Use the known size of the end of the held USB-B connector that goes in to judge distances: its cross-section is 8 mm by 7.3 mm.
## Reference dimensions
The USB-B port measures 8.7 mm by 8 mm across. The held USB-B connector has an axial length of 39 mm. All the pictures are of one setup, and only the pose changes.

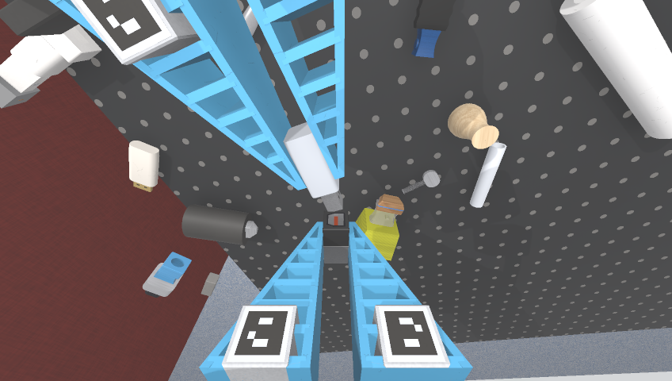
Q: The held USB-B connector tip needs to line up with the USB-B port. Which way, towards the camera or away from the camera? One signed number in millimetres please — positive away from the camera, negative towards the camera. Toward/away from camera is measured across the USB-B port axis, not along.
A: 3.5
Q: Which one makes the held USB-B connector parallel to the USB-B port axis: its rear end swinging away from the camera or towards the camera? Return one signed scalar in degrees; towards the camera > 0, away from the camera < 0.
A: 2
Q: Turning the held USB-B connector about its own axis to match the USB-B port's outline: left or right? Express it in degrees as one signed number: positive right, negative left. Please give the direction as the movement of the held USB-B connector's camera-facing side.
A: 0
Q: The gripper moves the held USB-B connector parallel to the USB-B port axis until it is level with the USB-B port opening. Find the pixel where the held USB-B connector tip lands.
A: (335, 224)
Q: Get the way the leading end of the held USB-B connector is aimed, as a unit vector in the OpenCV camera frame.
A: [0.34, 0.76, 0.56]
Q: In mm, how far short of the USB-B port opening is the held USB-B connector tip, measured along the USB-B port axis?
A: 12.6 mm

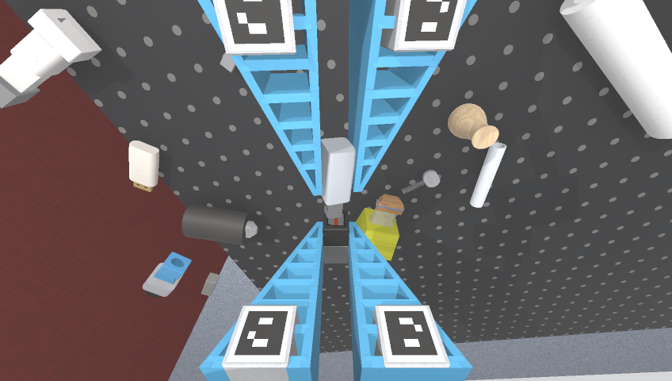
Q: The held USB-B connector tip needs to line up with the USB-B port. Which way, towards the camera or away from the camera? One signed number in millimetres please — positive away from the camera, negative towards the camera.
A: -3.3
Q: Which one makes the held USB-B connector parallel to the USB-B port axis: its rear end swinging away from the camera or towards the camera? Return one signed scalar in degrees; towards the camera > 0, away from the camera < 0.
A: 1
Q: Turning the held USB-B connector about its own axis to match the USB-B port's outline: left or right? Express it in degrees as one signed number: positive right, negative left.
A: -20
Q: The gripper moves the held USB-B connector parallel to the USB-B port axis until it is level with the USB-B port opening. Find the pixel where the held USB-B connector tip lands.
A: (332, 215)
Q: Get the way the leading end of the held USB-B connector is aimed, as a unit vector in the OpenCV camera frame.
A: [-0.07, 0.80, 0.60]
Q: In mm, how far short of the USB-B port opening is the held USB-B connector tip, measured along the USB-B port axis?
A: 1.1 mm
